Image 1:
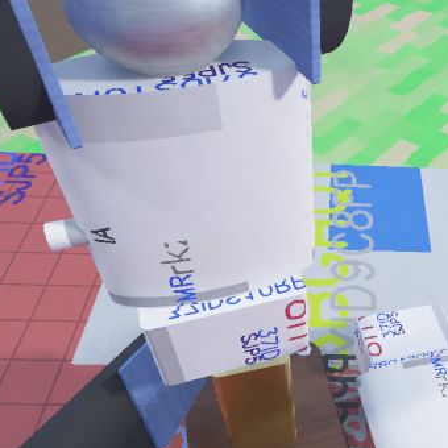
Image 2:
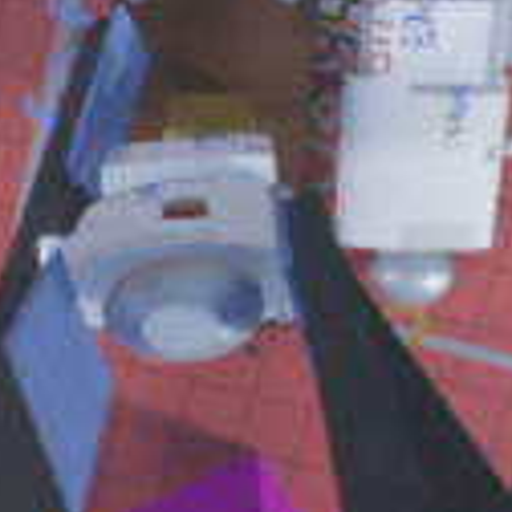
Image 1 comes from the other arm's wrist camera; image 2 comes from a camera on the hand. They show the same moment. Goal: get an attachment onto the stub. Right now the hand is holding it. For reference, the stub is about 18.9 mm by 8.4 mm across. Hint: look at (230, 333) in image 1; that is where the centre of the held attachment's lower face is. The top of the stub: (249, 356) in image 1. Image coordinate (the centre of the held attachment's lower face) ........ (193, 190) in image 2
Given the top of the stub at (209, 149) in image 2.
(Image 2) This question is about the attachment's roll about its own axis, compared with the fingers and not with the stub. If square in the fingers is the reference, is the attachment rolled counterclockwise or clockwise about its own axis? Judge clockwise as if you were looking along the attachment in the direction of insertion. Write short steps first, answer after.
Across its leading end, its midline runs from (114, 195) to (272, 184)
Square in the fingers, that would run from (118, 212) to (269, 167)
So it's rolled about 12° clockwise
So: clockwise

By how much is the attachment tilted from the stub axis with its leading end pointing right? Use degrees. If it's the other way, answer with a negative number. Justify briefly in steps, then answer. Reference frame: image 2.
Leading end at (193, 190)
50 mm back along its center line: (186, 271)
If it were straight, that would be at (187, 277)
The difference has a component of 0.7 px left
At about 6.87 px/mm, that's 0.7 / 6.87 = 0.1 mm
Its tail end leans asin(0.1 / 50) = 0° that way
So: 0

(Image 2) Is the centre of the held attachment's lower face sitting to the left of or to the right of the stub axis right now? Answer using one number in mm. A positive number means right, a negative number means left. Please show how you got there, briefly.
Leading end at (193, 190), stub at (209, 149)
Gap along the axis ≈ 15.4 mm
Pushed straight on, it lands at (194, 170)
Its miss has a component of 14.6 px left
Scale that way ≈ 4.97 px/mm
Offset = 14.6 / 4.97 = 2.9 mm
So: -2.9

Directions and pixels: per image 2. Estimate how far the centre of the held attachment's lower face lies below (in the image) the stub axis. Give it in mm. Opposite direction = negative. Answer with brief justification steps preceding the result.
Leading end at (193, 190), stub at (209, 149)
Gap along the axis ≈ 15.4 mm
Pushed straight on, it lands at (194, 170)
Its miss has a component of 20.8 px toward the bottom of the picture
Scale that way ≈ 4.89 px/mm
Offset = 20.8 / 4.89 = 4.3 mm
So: +4.3

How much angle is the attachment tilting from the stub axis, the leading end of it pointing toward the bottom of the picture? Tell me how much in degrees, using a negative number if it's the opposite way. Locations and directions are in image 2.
+1

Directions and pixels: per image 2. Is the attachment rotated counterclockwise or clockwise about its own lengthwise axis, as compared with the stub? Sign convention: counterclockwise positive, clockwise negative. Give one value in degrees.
+4

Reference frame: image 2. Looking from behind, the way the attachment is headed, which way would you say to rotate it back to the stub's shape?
Clockwise.
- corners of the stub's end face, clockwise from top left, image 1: (207, 350), (284, 335), (291, 361), (211, 378)
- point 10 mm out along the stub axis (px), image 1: (244, 330)
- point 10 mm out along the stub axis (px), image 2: (209, 161)
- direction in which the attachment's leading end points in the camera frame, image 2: [-0.01, -0.34, 0.94]
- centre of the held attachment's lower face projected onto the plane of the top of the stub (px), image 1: (239, 373)
